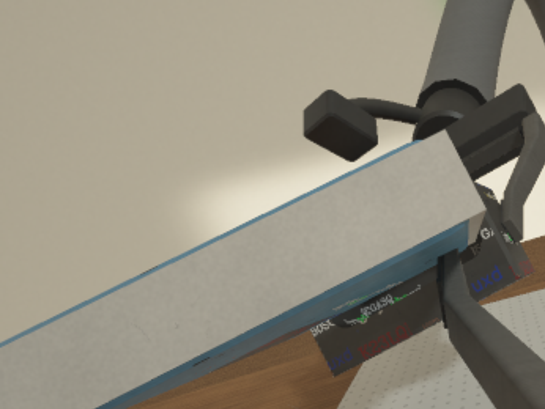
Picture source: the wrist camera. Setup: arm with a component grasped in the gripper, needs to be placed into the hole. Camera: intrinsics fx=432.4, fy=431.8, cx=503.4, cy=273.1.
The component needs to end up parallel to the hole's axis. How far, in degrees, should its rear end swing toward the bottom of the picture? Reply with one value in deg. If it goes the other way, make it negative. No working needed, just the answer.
0.3
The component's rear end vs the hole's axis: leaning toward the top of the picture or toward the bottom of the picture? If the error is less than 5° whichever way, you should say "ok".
ok
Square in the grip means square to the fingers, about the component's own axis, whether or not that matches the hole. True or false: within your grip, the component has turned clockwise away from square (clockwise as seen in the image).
False
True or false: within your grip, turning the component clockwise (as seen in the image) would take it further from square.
False
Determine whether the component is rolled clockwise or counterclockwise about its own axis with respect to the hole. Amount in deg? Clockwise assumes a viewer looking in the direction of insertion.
0.9° clockwise
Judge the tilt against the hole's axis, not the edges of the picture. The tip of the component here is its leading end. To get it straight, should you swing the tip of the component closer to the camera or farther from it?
closer
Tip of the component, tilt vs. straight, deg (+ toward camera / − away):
-18.3°
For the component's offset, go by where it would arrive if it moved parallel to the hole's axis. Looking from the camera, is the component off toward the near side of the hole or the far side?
Near side
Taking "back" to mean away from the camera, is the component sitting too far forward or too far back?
too far forward
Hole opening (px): (399, 274)
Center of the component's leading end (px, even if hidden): (369, 274)
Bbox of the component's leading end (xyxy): [268, 217, 467, 334]
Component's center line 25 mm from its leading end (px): (351, 276)
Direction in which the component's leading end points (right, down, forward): [-0.08, -0.02, 1.00]
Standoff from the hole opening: 35.8 mm
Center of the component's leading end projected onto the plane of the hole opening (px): (412, 268)
